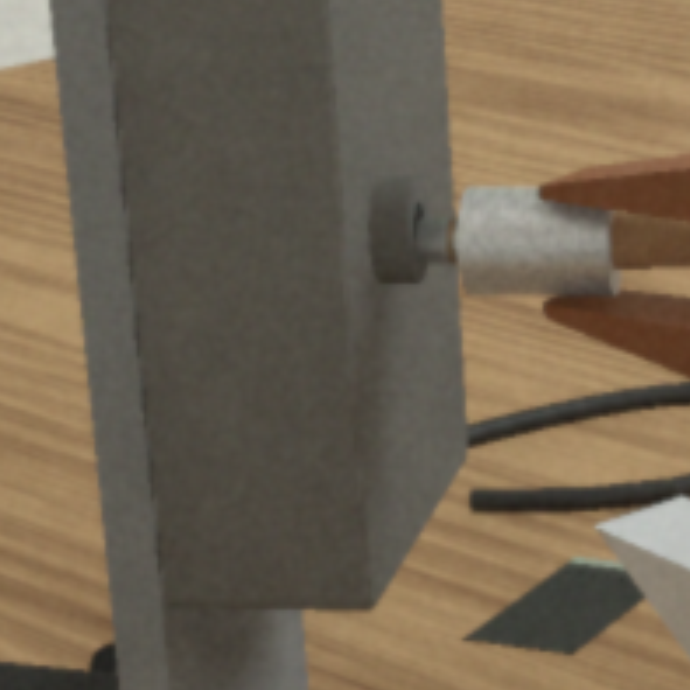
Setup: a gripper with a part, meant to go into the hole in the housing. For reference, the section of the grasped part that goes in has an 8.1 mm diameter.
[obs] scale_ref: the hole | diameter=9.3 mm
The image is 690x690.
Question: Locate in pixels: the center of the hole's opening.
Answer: (419, 228)
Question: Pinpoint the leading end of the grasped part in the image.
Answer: (420, 241)
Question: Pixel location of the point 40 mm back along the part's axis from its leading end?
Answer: (640, 241)
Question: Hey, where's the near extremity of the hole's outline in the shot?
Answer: (413, 228)
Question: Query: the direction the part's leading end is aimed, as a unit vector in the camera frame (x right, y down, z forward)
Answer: [-0.98, -0.03, 0.18]
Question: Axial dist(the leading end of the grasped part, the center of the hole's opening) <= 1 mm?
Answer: yes
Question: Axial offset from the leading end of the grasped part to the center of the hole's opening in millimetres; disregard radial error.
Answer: 0 mm
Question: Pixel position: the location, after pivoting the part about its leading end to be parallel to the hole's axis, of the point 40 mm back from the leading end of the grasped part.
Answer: (640, 241)
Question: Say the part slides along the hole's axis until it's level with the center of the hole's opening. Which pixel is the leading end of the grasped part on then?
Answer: (419, 241)
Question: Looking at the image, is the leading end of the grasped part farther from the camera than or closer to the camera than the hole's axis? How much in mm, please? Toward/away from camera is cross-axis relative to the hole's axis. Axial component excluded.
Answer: Unclear from this view: probably between 11 mm closer and 2 mm farther. I'd look again from closer, or from another side.
